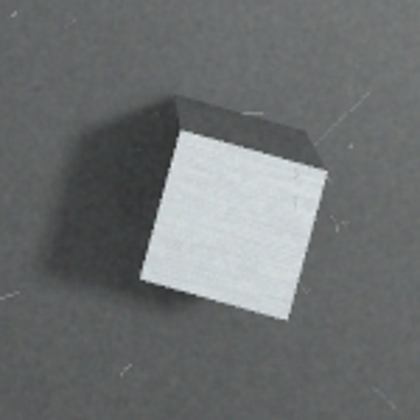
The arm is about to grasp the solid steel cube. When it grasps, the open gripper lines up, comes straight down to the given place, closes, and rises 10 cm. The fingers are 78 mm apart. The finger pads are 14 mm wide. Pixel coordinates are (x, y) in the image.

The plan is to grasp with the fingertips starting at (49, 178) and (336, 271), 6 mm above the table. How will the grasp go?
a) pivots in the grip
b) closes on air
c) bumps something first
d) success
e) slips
d
